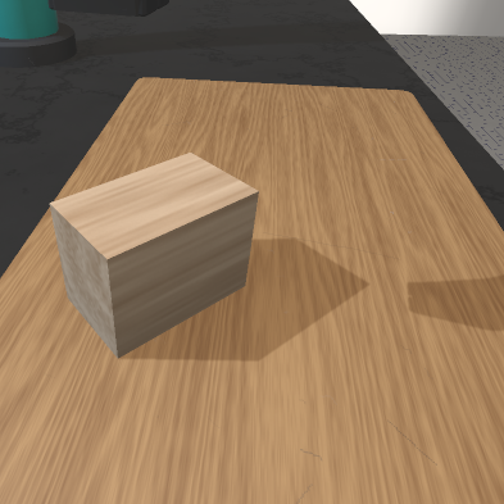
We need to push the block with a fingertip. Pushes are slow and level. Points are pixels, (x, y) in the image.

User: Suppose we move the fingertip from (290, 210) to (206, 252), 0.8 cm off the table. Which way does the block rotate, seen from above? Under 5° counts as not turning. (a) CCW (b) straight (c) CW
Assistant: b
